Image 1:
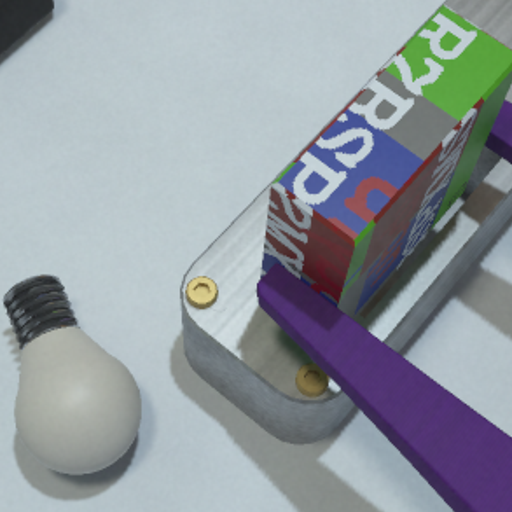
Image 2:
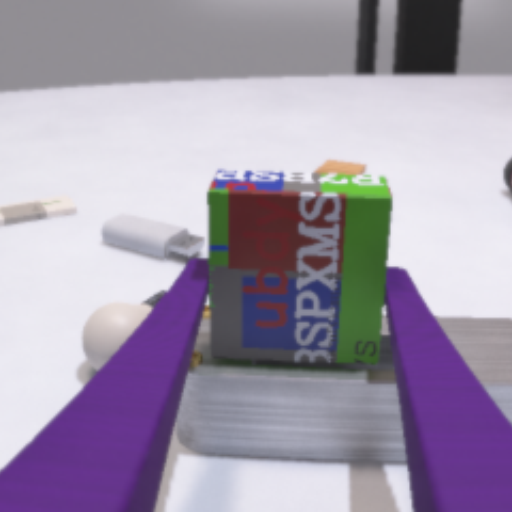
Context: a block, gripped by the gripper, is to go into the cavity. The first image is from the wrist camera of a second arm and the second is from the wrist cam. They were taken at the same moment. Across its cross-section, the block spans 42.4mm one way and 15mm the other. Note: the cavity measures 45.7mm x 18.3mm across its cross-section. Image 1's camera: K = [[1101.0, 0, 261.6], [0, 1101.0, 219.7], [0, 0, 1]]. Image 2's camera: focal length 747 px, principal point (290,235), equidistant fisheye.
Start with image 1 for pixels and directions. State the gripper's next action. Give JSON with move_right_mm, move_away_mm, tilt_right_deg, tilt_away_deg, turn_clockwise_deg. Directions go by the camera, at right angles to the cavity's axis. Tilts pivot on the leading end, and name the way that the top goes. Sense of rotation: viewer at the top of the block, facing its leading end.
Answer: {"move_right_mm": 4.2, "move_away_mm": 11.4, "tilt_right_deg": -1, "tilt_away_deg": 1, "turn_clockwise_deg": 0}
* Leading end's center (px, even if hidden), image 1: (362,247)
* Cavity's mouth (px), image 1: (399,203)
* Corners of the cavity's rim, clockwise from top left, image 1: (430,100), (506,152), (364,318), (285,258)
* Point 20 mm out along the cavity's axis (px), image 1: (416,148)
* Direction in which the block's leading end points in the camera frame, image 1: [-0.05, 0.44, 0.89]
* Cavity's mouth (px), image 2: (341,349)
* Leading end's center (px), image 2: (295,347)
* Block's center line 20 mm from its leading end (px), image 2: (297,279)
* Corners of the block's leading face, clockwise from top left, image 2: (220,330), (371,336), (374,364), (213,357)
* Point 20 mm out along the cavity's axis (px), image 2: (346,281)
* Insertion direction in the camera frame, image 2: [-0.03, 0.92, 0.38]
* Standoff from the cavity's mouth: 0 mm
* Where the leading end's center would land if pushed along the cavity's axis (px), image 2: (294,348)
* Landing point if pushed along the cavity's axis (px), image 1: (362,248)
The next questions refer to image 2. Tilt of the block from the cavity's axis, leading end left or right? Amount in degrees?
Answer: 0°
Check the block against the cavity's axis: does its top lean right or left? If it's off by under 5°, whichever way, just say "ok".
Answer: ok
